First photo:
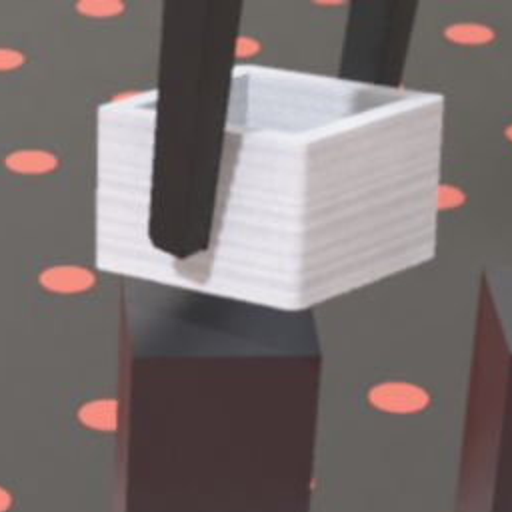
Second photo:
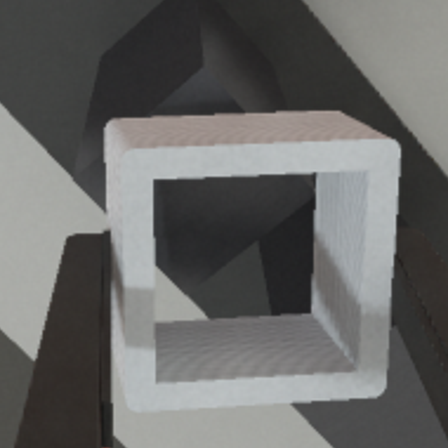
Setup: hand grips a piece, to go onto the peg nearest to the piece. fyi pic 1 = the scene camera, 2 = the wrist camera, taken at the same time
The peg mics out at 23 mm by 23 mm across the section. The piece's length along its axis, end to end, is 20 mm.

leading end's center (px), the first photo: [265, 262]
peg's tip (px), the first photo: [219, 311]
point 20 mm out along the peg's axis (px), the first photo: [227, 164]
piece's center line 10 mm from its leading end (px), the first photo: [268, 183]
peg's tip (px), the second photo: [194, 186]
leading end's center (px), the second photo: [224, 232]
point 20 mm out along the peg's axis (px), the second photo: [198, 248]
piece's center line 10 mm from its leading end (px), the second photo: [241, 254]
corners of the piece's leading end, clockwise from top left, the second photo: [104, 118], [345, 109], [335, 336], [110, 348]
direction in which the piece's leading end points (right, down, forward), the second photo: [-0.10, -0.31, 0.95]
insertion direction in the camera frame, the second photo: [0.04, -0.44, 0.90]
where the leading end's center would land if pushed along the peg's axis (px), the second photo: [222, 213]
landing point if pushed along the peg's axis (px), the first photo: [262, 309]
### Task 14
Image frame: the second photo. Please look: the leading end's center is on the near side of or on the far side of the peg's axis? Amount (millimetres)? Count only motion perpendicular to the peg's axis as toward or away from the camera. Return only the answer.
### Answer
4.1 mm to the far side
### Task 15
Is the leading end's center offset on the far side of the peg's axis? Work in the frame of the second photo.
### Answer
yes
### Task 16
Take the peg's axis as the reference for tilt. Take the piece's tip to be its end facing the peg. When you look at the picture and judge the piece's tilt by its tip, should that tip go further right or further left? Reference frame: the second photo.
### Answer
The tip should go further right.
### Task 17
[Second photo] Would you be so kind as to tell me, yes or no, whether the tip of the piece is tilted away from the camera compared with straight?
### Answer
Yes
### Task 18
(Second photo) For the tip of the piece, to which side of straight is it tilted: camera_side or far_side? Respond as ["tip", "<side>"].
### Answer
["tip", "far_side"]
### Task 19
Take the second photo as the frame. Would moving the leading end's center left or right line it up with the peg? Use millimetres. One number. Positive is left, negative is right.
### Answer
3.4
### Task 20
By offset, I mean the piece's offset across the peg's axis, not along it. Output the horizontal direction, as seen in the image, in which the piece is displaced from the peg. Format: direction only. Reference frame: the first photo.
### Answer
right
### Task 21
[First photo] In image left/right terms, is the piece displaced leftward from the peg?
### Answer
No
